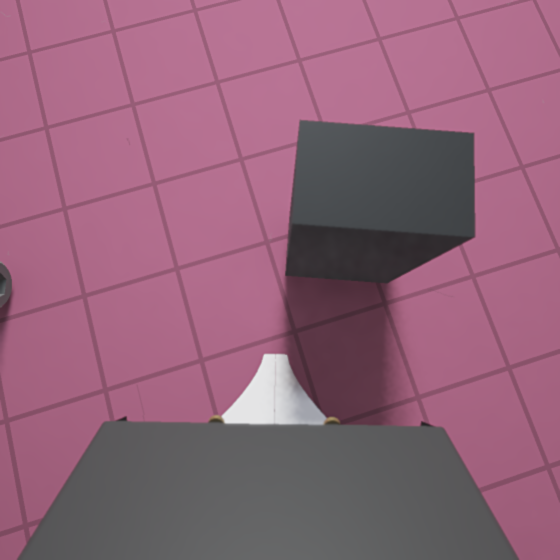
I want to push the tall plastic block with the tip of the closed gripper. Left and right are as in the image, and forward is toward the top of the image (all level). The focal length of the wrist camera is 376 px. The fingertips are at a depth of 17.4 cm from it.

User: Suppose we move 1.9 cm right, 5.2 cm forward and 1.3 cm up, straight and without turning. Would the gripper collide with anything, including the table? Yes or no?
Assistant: Yes

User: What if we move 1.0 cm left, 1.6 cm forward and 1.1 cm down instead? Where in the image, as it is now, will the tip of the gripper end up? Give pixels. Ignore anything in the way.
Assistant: [256, 324]
